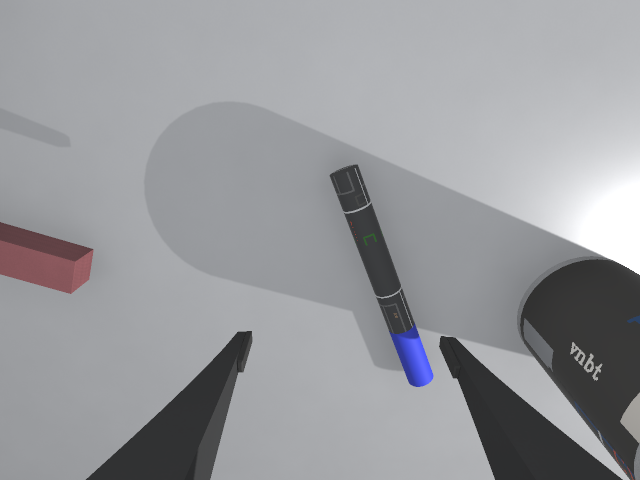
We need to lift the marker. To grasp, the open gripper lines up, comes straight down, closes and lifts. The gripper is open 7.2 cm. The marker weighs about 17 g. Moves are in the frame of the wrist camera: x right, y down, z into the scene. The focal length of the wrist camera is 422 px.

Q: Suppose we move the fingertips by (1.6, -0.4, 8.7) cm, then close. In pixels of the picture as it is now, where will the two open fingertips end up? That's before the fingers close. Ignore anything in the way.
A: (302, 296) and (424, 299)

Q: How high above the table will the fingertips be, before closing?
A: 0.6 cm

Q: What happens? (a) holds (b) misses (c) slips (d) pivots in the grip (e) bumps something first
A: a
